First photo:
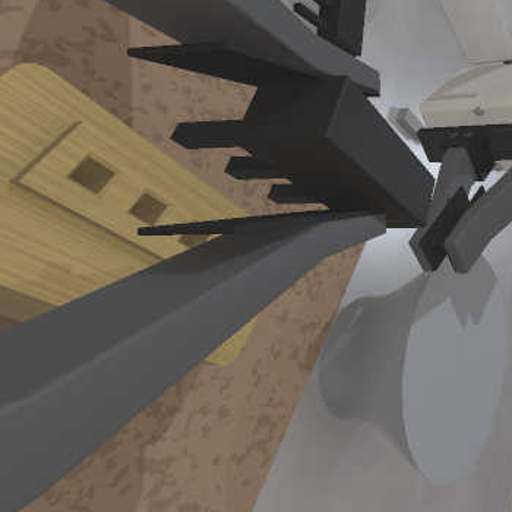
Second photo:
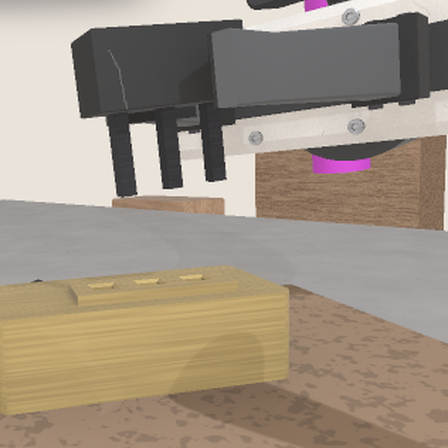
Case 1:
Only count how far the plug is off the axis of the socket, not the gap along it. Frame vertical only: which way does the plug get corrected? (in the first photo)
Toward the bottom

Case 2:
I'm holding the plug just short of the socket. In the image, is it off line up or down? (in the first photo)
up

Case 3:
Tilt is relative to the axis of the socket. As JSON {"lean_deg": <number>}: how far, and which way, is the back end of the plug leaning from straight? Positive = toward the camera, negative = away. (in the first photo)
{"lean_deg": -4}

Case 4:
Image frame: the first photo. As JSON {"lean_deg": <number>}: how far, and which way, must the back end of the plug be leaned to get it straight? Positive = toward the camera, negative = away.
{"lean_deg": 4}

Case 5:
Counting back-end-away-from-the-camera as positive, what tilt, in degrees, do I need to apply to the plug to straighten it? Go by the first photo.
-4 degrees

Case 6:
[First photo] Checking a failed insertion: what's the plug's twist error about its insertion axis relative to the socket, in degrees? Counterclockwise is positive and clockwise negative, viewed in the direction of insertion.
10°

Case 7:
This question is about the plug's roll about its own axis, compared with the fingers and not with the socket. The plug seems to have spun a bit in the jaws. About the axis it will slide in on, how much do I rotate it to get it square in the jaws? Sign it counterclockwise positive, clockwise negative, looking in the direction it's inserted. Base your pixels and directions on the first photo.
29°

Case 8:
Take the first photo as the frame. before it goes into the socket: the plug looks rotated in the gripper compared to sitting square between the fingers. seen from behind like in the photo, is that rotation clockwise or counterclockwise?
clockwise

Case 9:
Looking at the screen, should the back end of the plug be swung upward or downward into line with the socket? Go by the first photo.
upward

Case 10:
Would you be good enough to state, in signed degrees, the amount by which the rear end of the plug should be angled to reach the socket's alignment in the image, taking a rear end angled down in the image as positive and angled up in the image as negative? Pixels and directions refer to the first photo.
-2°
